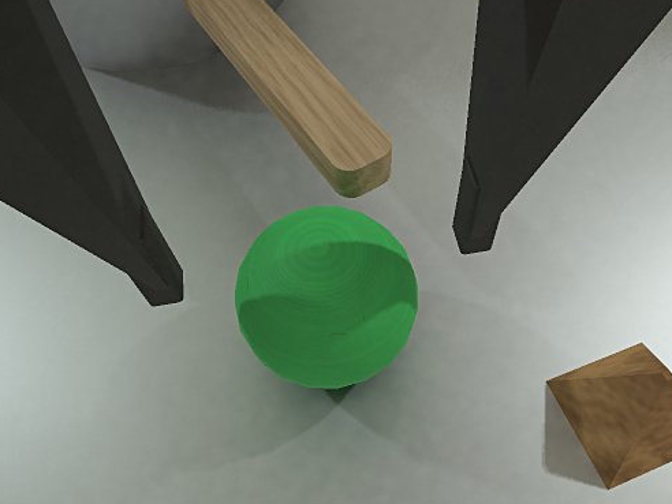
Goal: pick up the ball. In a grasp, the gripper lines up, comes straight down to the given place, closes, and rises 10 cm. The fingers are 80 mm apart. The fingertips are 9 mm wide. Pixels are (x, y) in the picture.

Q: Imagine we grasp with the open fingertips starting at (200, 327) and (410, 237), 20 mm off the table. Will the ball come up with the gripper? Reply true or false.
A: true
